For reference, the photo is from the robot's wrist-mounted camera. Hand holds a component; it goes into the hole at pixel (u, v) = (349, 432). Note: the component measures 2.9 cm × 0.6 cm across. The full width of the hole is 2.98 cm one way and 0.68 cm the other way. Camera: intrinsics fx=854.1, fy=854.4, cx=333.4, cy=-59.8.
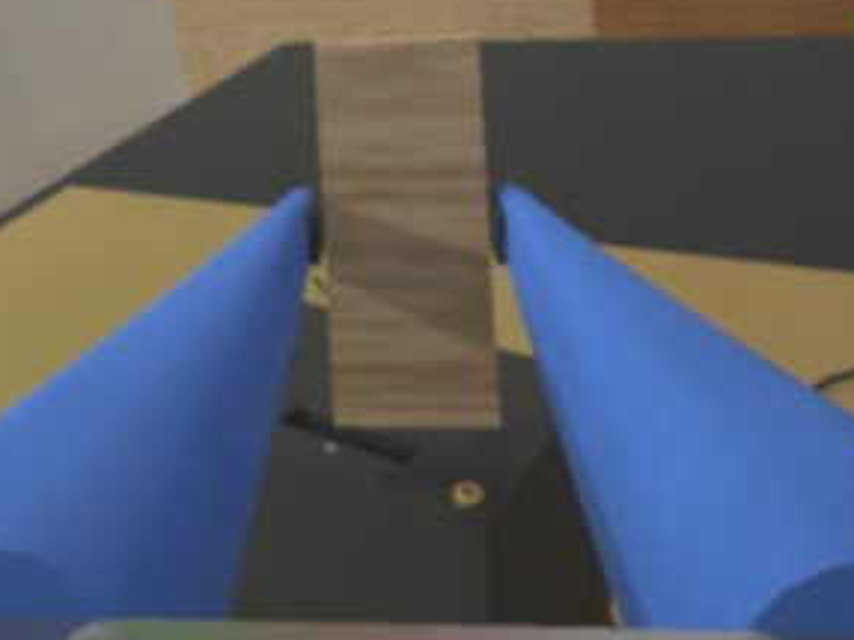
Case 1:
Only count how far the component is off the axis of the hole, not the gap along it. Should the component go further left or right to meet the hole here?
left
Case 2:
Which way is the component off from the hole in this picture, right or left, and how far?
Right, 12.7 mm
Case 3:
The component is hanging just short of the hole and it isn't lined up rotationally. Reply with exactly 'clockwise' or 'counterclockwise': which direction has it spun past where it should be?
counterclockwise
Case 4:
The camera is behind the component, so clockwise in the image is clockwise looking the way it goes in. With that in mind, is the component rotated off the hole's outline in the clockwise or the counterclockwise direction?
It's rotated off in the counterclockwise direction.
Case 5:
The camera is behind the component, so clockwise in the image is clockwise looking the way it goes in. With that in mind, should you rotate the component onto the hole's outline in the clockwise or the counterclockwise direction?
Rotate it in the clockwise direction.
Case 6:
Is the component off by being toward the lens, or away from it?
Toward the lens, 16.5 mm.
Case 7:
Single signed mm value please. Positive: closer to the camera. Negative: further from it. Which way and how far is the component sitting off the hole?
16.5
